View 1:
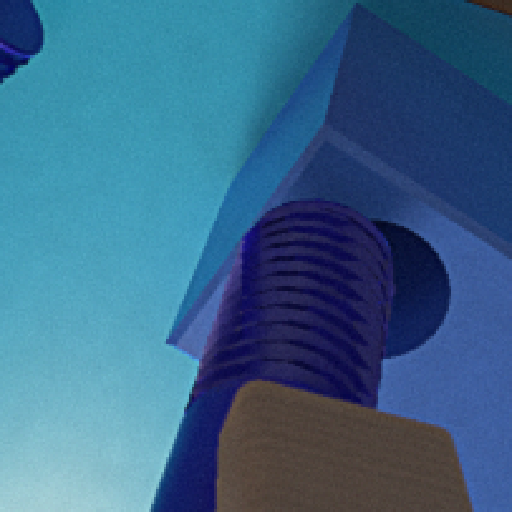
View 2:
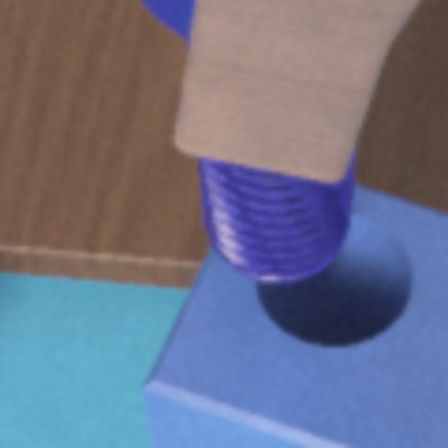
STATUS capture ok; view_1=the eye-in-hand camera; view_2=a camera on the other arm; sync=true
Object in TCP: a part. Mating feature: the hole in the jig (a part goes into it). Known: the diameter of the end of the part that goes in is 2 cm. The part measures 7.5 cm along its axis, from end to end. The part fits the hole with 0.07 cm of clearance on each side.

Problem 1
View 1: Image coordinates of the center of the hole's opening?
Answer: (368,291)
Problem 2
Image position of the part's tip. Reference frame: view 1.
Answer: (316,263)
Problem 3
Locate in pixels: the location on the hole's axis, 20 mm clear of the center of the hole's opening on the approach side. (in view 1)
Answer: (356,376)
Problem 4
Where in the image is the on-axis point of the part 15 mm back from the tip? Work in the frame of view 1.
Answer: (300,333)
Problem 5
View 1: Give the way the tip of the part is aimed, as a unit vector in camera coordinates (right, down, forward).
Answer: [0.16, -0.54, 0.83]
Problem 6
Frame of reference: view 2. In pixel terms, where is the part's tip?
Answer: (278,220)
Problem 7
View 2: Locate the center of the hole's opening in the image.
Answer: (334,277)
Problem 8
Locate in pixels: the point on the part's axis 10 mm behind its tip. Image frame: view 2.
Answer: (277,182)
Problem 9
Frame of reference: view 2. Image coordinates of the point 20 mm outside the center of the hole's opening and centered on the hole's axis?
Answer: (336,195)
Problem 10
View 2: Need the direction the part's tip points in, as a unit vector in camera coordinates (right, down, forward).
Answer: [-0.01, 0.38, 0.93]
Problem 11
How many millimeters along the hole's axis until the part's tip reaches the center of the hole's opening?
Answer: 5.7 mm
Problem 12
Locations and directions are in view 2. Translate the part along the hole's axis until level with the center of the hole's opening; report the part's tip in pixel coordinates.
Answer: (278,243)
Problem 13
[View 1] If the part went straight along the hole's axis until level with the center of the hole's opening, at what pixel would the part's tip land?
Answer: (321,243)
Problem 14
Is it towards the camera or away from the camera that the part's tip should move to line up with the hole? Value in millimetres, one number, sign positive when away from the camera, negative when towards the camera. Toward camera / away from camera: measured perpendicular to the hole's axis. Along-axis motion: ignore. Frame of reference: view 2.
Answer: -5.4
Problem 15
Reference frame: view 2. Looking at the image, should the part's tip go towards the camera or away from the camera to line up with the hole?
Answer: Towards
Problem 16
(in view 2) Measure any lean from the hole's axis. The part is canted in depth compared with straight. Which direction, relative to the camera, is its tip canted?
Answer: Away from the camera
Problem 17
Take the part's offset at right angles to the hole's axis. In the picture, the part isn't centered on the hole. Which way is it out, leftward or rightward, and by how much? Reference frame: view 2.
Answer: Leftward, 7.5 mm
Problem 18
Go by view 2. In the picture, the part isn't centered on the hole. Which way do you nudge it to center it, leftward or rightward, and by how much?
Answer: Rightward, 7.5 mm
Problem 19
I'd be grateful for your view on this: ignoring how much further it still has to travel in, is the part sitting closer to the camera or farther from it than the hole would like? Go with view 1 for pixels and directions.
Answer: closer
